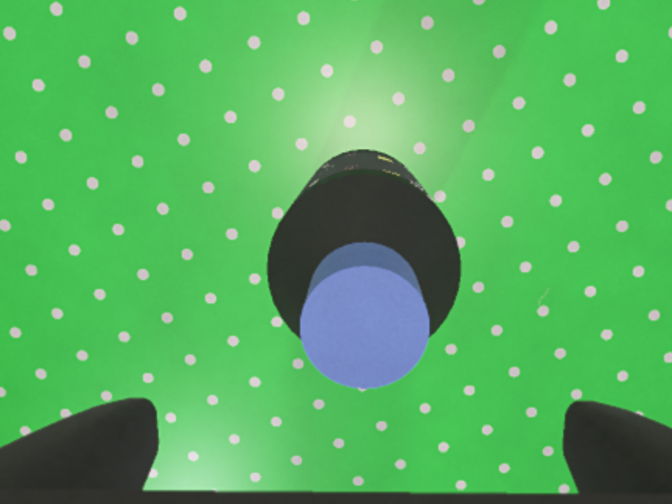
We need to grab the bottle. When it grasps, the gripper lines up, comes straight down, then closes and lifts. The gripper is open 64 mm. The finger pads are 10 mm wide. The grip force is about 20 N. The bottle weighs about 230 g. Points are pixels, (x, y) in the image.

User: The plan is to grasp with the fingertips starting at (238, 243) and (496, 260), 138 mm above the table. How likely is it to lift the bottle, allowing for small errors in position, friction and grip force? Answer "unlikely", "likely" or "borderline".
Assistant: borderline
